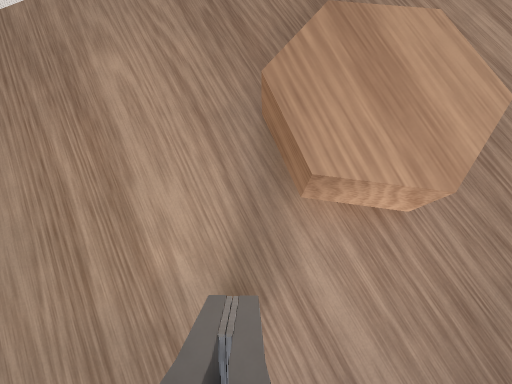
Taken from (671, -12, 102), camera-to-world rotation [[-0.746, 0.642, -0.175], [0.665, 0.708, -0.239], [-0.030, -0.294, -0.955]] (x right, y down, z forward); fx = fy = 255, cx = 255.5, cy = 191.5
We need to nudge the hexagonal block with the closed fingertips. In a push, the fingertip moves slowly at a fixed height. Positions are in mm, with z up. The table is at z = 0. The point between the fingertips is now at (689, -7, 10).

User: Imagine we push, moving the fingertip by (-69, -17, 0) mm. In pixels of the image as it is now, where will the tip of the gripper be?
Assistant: (339, 155)

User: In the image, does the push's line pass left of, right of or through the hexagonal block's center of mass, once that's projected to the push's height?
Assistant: Through it

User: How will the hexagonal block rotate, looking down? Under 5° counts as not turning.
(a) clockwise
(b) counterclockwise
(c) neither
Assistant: c
